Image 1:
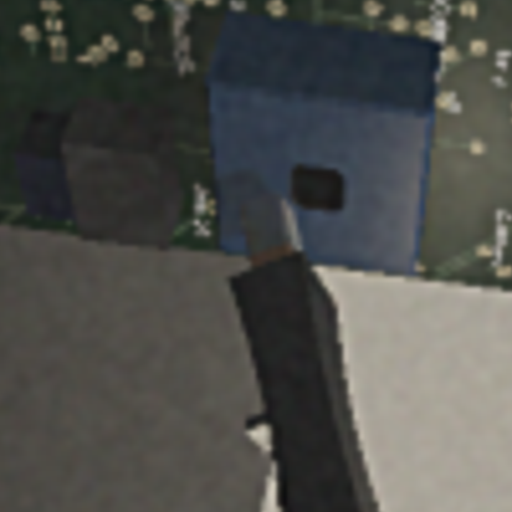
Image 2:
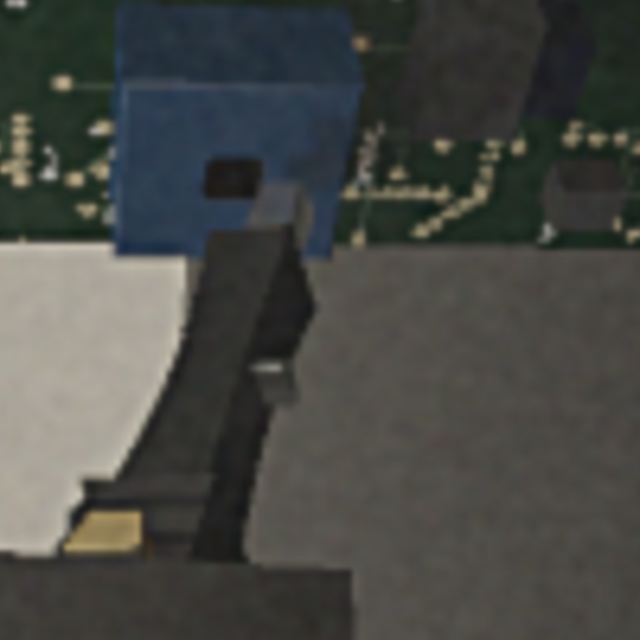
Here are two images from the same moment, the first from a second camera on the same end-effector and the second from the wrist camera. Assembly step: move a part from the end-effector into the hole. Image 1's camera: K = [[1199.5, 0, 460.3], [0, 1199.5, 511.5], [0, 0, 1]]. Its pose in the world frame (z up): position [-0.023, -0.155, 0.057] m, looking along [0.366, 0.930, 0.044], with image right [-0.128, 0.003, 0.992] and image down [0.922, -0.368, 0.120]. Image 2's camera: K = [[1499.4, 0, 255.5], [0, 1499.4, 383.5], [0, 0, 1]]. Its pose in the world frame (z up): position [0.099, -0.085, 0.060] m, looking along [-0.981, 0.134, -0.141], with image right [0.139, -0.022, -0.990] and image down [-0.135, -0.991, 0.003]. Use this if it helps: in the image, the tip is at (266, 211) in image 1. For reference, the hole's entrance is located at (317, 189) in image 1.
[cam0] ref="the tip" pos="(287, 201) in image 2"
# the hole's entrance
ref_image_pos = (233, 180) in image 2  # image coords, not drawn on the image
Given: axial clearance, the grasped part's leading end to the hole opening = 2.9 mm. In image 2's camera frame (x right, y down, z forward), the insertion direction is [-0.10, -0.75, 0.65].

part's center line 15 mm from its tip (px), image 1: (298, 358)
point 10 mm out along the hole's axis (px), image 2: (245, 274)
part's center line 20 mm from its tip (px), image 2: (225, 381)
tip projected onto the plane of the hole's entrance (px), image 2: (283, 176)
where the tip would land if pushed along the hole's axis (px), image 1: (272, 187)

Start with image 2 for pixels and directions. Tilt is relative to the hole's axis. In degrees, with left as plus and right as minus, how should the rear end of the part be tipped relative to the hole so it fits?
-17°

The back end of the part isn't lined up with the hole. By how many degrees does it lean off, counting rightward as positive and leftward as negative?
-17°

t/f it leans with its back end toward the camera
true

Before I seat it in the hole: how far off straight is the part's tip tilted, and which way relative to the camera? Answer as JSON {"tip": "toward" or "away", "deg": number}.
{"tip": "away", "deg": 8}

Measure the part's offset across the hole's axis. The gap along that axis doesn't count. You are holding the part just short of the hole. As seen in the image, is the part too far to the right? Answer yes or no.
Yes

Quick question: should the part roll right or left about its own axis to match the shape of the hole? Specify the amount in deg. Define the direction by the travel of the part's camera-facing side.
Hard to tell from this view: probably between 11° right and 44° right. I'd look again from closer, or from another side.
